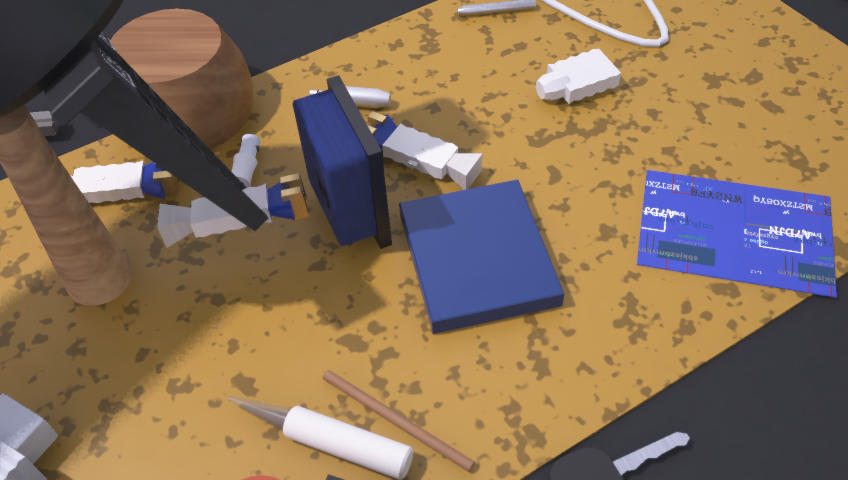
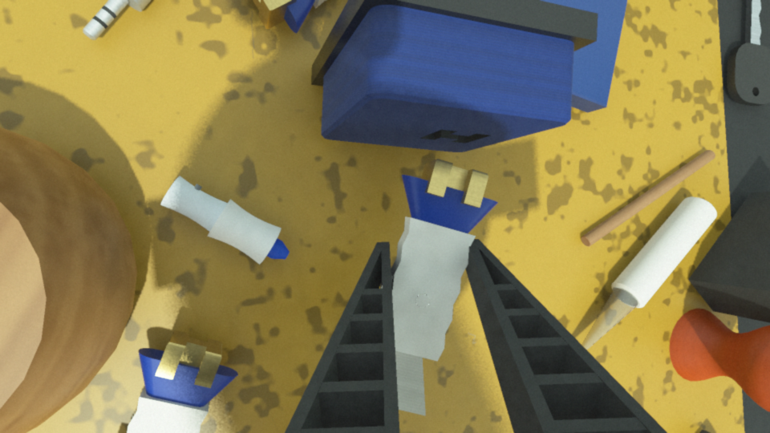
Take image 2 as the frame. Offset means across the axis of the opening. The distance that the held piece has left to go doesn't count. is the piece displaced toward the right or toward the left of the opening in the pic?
toward the right
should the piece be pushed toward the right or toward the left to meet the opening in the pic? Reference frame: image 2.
toward the left
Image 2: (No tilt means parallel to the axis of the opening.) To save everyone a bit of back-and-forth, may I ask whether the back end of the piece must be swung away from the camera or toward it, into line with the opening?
Away
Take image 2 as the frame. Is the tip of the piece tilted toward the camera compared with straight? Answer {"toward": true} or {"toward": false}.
{"toward": false}
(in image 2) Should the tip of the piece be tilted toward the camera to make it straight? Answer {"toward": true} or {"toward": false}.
{"toward": true}
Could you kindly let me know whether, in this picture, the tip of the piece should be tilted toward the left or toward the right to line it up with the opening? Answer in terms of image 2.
The tip should be tilted toward the left.
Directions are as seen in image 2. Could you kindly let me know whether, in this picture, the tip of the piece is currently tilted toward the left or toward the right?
The tip is tilted toward the right.
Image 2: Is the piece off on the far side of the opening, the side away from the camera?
No
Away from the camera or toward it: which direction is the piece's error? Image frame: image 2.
Toward the camera.
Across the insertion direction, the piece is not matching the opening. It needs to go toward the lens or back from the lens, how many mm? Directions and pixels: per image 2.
Back from the lens, 1.4 mm.
